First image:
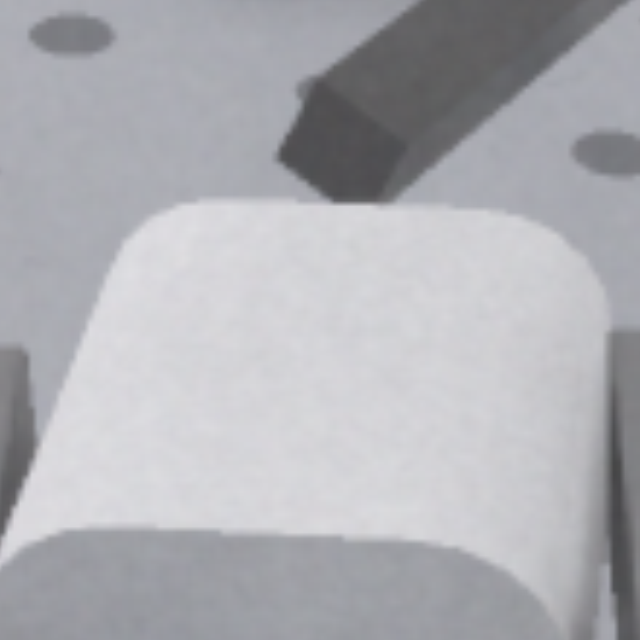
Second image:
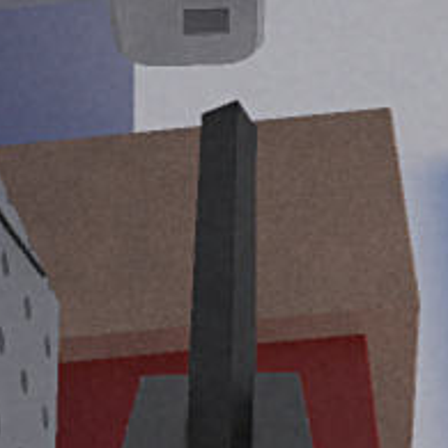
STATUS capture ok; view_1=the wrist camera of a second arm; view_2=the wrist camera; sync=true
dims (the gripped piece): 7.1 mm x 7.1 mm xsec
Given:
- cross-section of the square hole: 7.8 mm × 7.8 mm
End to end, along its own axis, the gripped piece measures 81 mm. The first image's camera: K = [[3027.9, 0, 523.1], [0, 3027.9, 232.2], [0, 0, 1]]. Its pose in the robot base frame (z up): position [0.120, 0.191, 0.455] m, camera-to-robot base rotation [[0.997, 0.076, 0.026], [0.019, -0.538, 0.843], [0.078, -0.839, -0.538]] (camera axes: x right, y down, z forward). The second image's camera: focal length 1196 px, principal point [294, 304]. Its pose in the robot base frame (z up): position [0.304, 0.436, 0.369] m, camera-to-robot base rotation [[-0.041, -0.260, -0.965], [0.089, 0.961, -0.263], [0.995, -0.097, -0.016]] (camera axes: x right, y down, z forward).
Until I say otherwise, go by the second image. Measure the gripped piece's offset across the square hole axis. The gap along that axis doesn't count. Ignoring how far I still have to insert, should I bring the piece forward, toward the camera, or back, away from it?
I should bring it forward.

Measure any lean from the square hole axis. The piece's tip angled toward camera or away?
away

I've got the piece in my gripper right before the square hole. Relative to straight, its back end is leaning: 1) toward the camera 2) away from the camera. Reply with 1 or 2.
1

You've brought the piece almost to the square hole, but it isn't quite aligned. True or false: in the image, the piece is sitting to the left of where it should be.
False

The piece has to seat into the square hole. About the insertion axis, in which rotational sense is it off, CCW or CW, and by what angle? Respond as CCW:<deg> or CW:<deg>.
CCW:27.6

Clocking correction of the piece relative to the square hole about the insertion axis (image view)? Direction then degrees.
CW 27.6 deg

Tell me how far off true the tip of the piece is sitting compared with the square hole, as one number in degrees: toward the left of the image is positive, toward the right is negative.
-3.2°

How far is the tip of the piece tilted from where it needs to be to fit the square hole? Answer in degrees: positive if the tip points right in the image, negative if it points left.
+3.2°
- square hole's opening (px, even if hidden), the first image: [383, 350]
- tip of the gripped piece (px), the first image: [340, 152]
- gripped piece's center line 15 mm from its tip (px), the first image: [453, 62]
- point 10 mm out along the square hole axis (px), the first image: [405, 259]
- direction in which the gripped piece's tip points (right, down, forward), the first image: [-0.44, 0.41, -0.80]
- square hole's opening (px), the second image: [204, 22]
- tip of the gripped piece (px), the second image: [229, 120]
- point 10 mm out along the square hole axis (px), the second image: [207, 73]
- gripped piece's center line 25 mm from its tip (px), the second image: [226, 223]
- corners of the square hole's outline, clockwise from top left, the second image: [181, 10], [227, 9], [227, 34], [183, 35]
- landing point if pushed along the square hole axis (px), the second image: [224, 37]
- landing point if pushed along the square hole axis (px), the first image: [298, 297]
